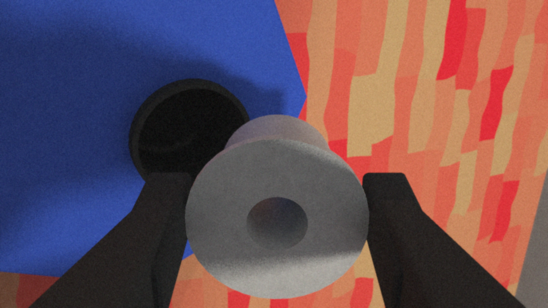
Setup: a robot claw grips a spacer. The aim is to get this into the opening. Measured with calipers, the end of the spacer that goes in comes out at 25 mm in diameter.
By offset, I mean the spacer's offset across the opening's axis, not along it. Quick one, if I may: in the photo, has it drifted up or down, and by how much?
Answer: Up, 1.3 mm

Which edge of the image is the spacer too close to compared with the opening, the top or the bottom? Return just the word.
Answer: top

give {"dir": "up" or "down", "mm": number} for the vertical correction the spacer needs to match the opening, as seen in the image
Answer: {"dir": "down", "mm": 1.3}

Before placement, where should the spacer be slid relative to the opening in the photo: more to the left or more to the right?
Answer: It should be slid more to the left.

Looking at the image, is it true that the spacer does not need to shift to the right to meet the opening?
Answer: Yes

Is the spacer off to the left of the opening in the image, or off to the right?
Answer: It's off to the right.

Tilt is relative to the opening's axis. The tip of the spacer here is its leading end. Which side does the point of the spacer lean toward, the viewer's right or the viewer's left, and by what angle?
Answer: The viewer's right, 25°

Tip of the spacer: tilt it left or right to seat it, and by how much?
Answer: Left by 25°
